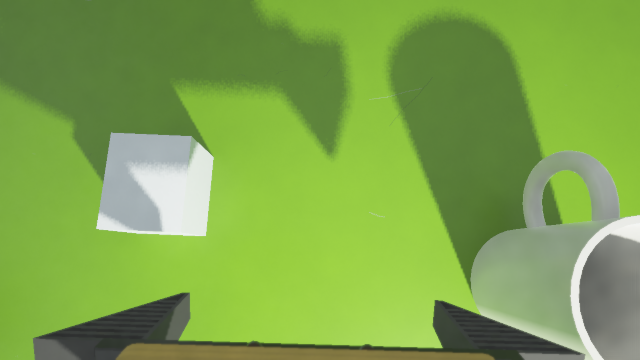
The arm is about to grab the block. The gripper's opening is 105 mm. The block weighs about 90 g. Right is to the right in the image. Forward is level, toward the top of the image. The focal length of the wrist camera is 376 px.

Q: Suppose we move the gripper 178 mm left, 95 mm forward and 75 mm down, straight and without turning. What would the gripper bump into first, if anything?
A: The block

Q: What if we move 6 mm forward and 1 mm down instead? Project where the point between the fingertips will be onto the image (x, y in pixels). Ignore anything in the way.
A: (312, 294)

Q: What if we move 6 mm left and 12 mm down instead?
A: (300, 305)

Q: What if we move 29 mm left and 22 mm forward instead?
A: (247, 256)

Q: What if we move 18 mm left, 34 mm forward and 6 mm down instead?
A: (274, 231)

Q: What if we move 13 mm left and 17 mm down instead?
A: (284, 304)

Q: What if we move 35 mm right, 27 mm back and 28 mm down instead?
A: (382, 358)

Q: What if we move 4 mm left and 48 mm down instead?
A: (304, 296)

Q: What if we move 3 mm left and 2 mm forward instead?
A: (306, 305)
